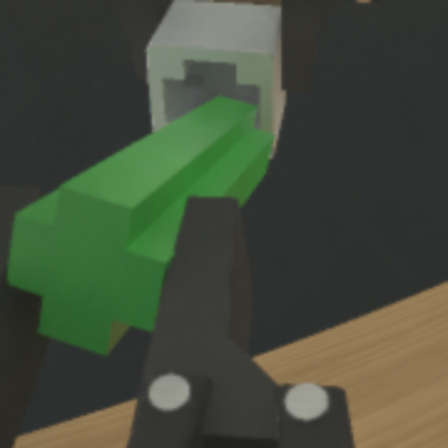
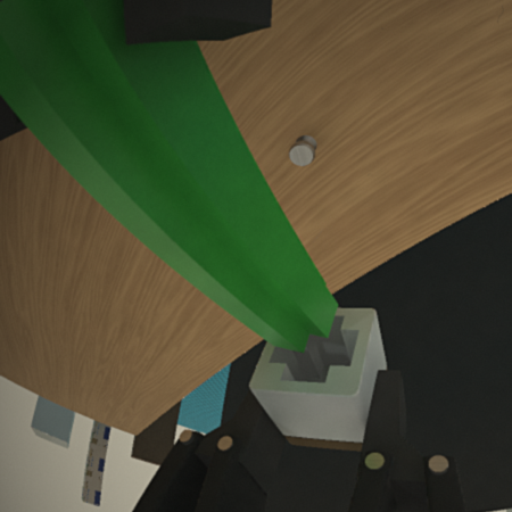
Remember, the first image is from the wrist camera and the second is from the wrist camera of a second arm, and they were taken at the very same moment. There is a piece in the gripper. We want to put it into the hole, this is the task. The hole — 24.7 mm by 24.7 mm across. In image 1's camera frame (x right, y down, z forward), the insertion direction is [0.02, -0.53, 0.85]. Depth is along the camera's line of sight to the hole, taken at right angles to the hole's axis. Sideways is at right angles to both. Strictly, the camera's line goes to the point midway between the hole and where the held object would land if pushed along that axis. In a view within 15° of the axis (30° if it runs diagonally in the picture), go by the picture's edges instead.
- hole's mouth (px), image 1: [211, 104]
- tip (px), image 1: [228, 142]
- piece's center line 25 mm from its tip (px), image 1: [206, 162]
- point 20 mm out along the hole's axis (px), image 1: [194, 150]
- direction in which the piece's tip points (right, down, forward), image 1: [0.02, -0.12, 0.99]
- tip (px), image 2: [299, 314]
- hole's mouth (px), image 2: [313, 346]
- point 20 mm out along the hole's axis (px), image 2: [293, 291]
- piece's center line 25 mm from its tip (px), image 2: [263, 274]
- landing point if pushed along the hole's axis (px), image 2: [304, 326]
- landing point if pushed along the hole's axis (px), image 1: [232, 131]

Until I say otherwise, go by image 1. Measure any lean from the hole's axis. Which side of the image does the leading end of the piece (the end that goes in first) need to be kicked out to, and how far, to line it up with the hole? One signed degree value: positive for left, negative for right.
8.7°

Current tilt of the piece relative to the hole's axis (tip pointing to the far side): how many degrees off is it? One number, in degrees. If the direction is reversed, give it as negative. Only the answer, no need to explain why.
23.5

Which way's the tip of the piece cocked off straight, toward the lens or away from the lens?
Away

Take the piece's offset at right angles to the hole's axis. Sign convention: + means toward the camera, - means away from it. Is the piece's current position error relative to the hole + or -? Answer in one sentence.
The error is -.

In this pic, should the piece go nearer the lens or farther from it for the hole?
Nearer

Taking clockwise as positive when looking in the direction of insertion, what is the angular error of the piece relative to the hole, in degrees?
10.0°

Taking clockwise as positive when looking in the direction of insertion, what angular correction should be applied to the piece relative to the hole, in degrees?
-10.0°

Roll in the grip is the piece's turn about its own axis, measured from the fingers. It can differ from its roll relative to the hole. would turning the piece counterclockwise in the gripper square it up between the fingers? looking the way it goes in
yes

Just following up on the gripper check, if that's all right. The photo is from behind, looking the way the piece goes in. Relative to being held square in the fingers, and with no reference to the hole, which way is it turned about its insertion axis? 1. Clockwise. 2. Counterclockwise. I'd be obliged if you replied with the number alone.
1
